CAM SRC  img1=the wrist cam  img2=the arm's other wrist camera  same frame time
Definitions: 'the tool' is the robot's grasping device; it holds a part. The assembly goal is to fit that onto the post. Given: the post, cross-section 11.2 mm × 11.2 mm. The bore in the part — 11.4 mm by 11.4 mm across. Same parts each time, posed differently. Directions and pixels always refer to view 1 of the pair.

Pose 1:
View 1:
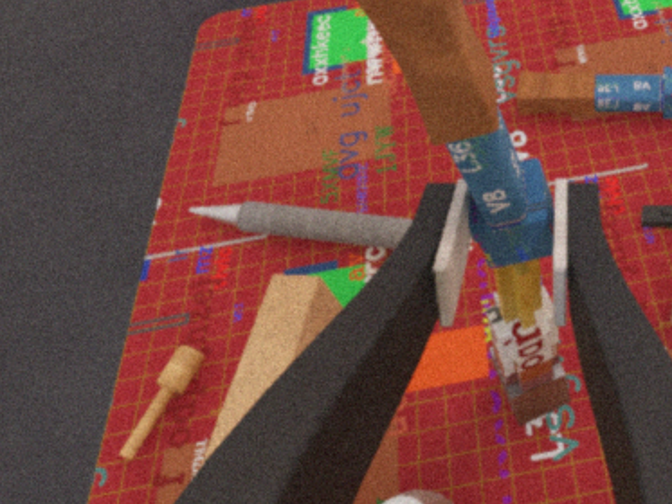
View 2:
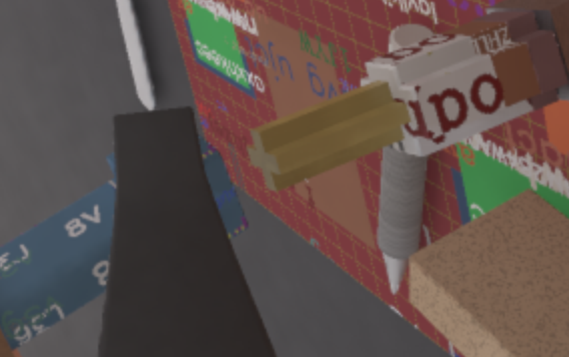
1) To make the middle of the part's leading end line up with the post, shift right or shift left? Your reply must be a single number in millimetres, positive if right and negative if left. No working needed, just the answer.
-2.0
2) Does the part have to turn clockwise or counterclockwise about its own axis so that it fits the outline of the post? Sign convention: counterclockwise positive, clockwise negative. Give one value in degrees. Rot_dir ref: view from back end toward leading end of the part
17
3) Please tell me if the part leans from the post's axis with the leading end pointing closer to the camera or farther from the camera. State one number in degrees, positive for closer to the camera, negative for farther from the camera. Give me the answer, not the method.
-1
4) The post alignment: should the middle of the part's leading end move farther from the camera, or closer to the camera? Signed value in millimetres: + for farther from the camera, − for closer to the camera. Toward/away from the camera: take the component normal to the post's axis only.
-0.4

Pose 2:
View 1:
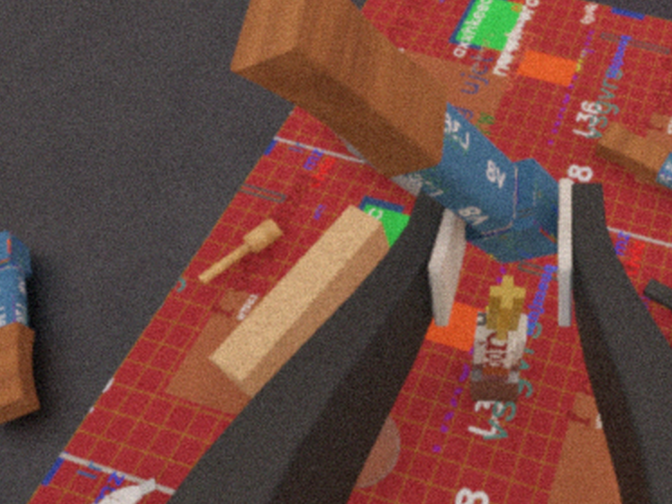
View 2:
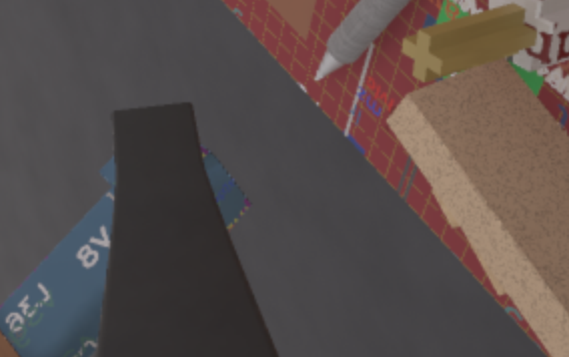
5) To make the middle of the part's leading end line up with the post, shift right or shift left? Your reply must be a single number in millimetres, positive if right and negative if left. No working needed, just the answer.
-3.2
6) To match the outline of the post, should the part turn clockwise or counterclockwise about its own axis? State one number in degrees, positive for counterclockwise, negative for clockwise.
0
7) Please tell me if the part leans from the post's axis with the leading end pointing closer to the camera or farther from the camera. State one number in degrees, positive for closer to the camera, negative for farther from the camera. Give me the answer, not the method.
-10
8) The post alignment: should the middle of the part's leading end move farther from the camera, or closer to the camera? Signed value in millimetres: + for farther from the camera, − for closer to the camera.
11.9

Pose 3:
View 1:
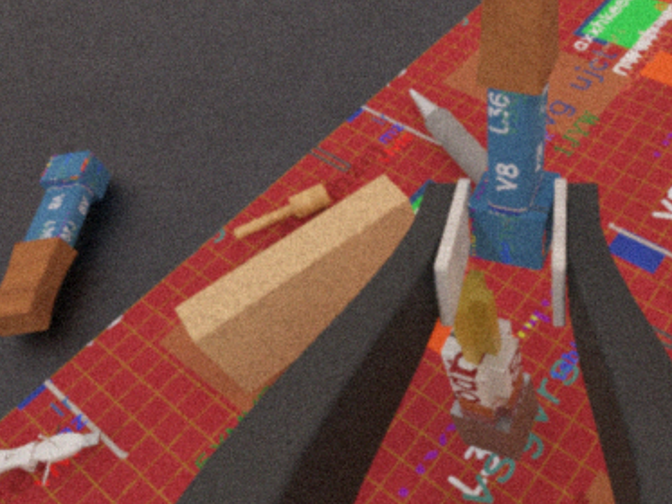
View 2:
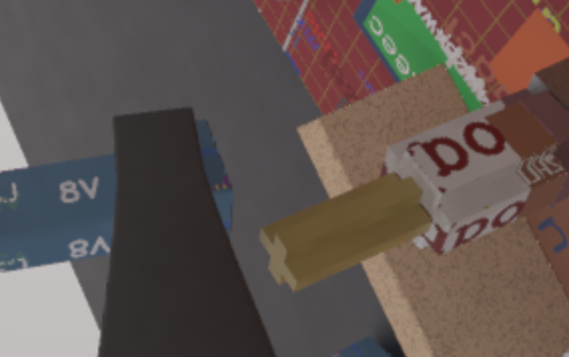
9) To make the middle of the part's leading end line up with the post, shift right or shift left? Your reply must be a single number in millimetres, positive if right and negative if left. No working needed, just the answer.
-12.5
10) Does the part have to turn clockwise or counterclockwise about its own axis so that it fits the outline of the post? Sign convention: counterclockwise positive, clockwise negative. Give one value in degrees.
-6
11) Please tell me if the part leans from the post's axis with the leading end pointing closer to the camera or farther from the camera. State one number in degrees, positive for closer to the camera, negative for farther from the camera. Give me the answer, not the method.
12
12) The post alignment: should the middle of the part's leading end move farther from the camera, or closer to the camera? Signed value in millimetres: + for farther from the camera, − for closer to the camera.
-8.4

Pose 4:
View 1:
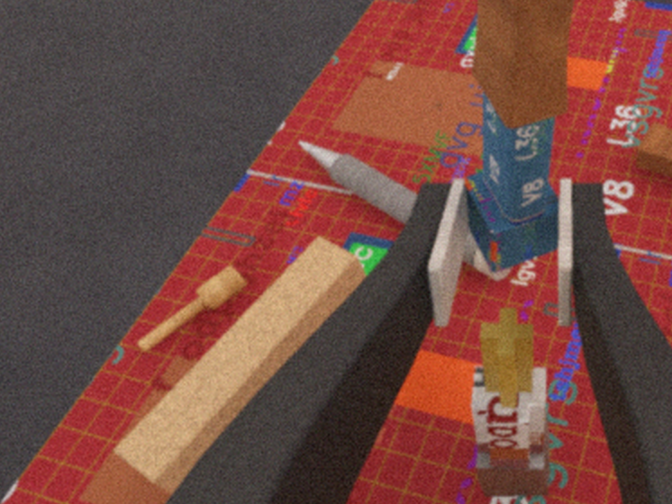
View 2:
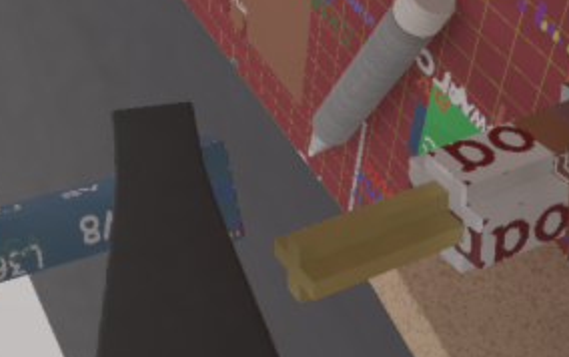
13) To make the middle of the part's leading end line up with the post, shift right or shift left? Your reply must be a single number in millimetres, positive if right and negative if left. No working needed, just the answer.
-1.7
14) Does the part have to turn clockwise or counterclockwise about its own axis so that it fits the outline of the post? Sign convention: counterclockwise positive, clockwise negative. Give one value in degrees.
-28
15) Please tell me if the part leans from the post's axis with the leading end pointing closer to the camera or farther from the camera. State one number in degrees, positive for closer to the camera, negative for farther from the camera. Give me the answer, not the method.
1
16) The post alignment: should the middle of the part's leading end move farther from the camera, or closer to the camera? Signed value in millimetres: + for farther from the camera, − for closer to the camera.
-24.6
